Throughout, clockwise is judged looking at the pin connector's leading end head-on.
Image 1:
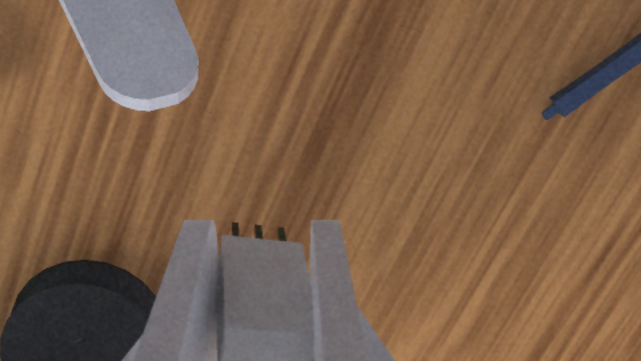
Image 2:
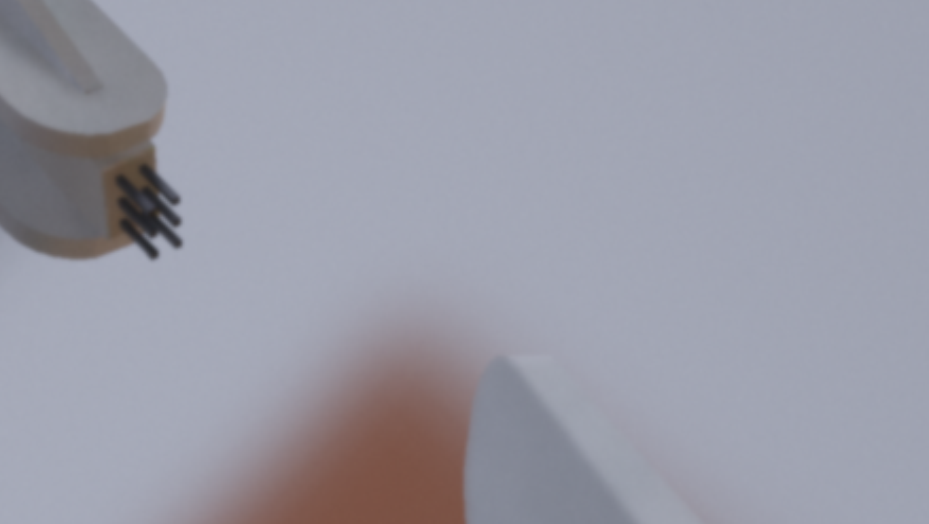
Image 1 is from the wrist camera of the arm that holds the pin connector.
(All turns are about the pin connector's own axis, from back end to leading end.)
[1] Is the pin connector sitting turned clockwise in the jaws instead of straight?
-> no
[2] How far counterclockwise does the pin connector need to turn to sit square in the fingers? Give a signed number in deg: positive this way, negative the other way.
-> -9
